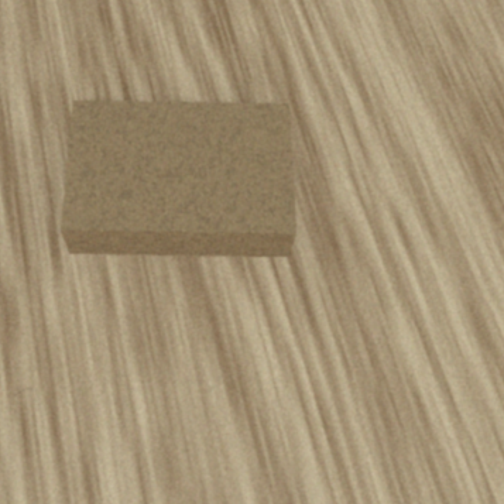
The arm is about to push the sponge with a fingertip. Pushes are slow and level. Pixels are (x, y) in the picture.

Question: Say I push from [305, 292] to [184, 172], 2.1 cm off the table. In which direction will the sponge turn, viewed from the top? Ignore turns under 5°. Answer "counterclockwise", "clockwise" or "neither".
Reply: counterclockwise
